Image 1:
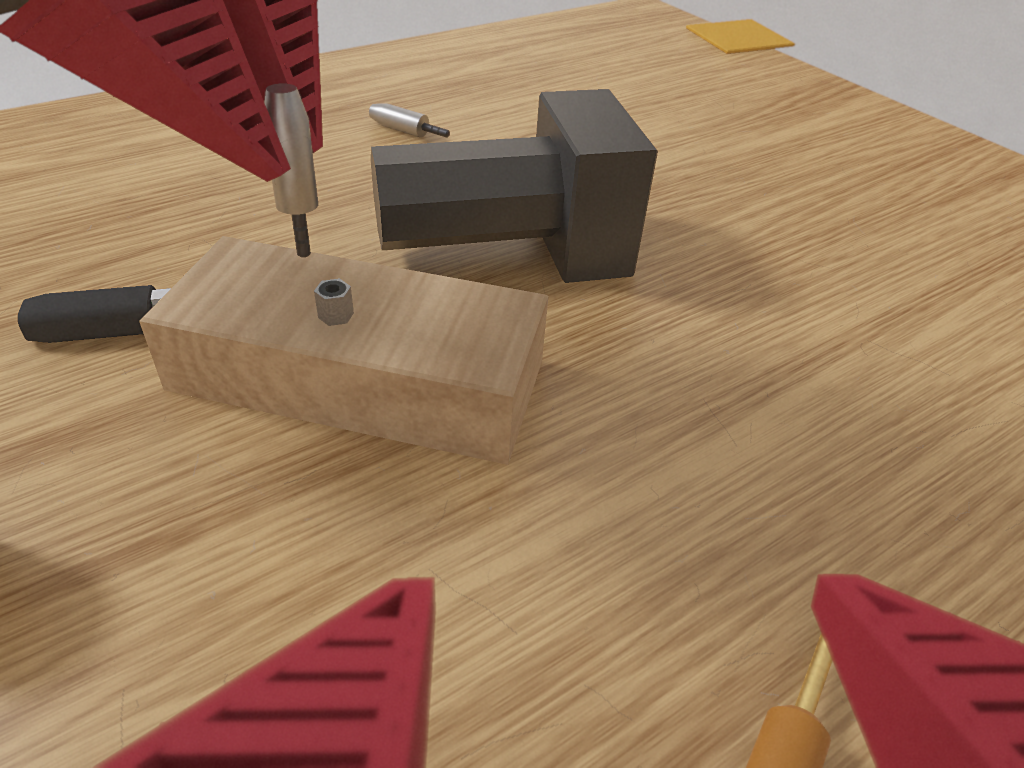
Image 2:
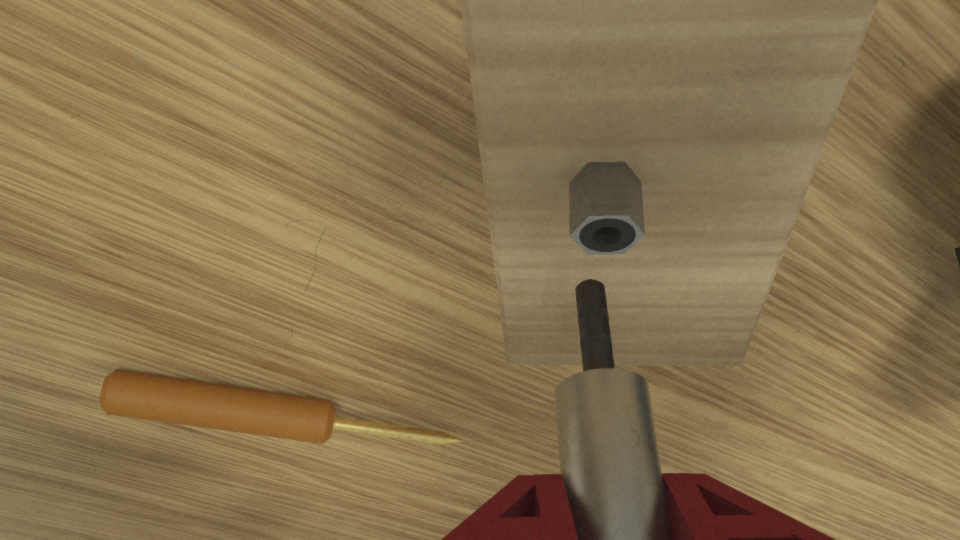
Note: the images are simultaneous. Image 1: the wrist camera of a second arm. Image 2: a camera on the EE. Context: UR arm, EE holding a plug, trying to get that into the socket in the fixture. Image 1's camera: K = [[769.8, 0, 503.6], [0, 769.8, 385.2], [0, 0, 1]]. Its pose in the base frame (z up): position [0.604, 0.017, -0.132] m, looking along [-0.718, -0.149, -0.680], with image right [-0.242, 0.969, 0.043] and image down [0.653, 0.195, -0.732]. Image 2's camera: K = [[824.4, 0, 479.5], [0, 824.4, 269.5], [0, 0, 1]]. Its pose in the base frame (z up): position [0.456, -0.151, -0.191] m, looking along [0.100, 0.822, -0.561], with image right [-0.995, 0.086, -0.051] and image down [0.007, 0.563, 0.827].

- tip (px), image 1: (304, 255)
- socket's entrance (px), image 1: (332, 288)
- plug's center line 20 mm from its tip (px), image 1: (294, 182)
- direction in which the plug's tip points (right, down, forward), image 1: [-0.04, 0.78, 0.63]
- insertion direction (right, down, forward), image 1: [-0.04, 0.73, 0.68]
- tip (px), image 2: (589, 285)
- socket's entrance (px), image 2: (607, 235)
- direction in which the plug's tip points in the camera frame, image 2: [-0.01, -0.81, 0.58]
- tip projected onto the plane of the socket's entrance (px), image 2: (587, 210)
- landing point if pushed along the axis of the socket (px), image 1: (309, 290)
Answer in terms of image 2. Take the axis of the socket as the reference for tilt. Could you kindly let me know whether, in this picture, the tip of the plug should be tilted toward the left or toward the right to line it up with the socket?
The tip should be tilted toward the right.
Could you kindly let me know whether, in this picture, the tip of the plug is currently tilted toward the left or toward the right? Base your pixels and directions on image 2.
The tip is tilted toward the left.
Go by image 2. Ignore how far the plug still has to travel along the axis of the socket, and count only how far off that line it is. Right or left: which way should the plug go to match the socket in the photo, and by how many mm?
Right, 2.4 mm
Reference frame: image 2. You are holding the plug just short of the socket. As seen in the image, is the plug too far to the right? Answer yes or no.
No
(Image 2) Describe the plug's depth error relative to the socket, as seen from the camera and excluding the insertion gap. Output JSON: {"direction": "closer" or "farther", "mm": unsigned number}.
{"direction": "closer", "mm": 5.5}
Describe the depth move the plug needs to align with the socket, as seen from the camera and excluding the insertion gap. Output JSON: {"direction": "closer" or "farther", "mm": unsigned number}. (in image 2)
{"direction": "farther", "mm": 5.5}
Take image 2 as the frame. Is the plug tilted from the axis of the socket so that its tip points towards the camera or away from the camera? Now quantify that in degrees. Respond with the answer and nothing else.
0.7° away
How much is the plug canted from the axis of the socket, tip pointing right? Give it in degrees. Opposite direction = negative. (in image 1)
-1.0
